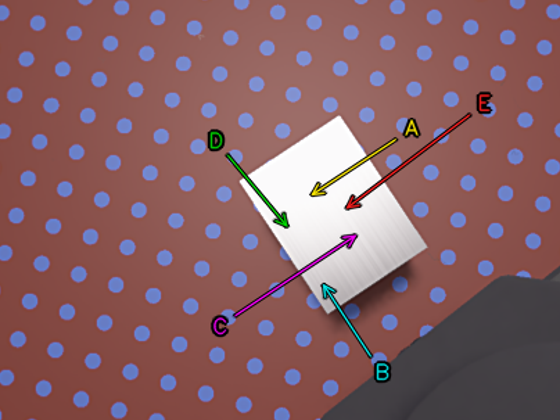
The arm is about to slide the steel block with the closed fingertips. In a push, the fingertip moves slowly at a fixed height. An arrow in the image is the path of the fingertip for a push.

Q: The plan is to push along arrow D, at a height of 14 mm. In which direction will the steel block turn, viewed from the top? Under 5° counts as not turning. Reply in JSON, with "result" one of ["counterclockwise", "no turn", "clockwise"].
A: {"result": "counterclockwise"}
